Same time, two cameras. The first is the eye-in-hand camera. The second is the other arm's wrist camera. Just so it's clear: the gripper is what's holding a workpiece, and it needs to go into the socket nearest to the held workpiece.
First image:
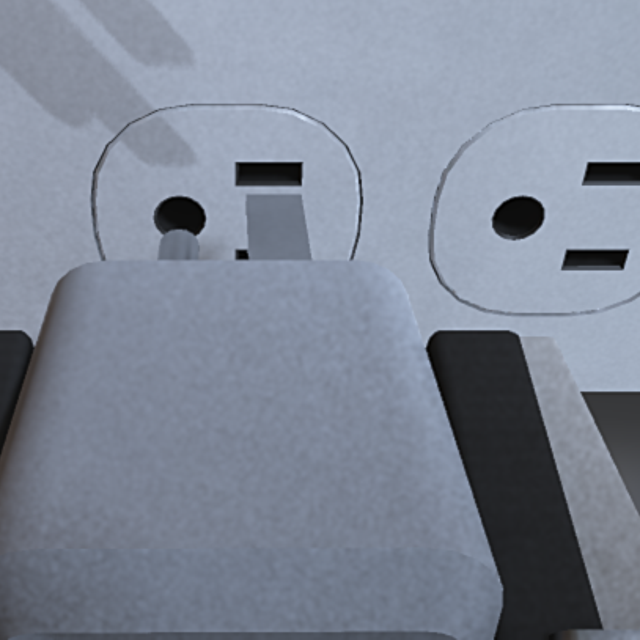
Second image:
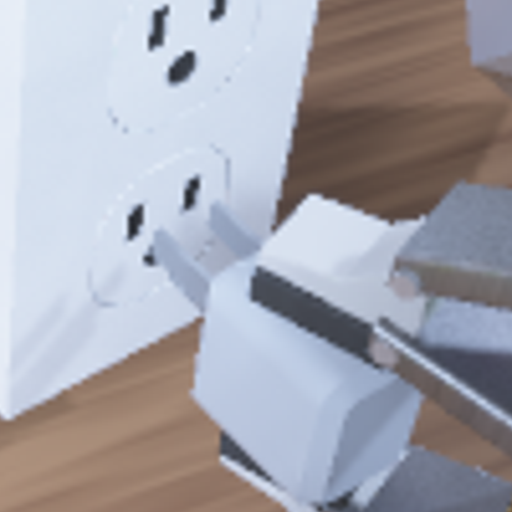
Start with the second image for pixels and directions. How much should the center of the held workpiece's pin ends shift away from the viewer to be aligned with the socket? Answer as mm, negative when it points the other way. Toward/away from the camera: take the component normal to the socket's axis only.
0.2
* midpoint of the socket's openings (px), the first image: (226, 218)
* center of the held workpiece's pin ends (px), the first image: (228, 243)
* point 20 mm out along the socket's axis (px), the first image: (226, 322)
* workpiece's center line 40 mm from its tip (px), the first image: (230, 547)
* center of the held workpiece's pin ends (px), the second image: (180, 246)
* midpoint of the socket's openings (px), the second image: (160, 229)
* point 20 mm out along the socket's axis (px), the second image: (231, 297)
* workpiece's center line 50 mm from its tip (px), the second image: (368, 426)
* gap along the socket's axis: 5.6 mm
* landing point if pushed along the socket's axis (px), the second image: (160, 227)
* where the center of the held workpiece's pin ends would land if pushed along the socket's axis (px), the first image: (228, 218)
